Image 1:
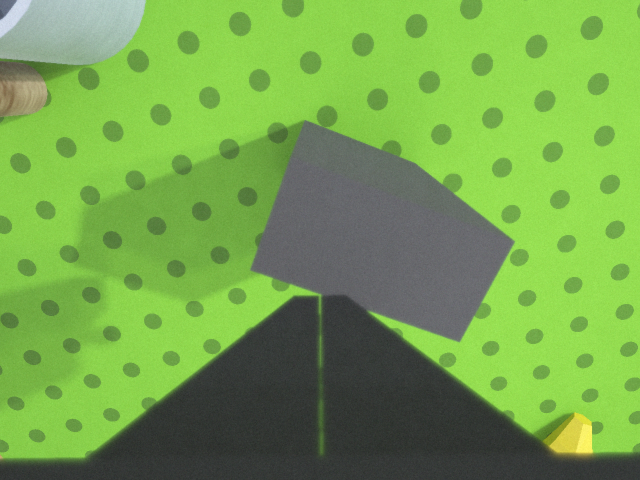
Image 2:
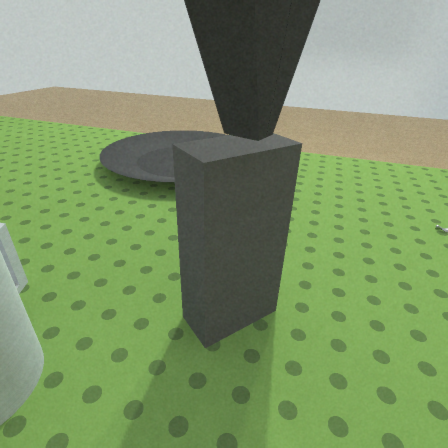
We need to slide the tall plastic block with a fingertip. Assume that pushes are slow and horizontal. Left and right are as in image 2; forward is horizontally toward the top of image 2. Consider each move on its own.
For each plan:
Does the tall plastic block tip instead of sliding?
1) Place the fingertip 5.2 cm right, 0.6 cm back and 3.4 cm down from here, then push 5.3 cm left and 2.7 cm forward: Yes
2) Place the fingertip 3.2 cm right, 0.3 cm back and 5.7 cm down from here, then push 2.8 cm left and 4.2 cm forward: Yes
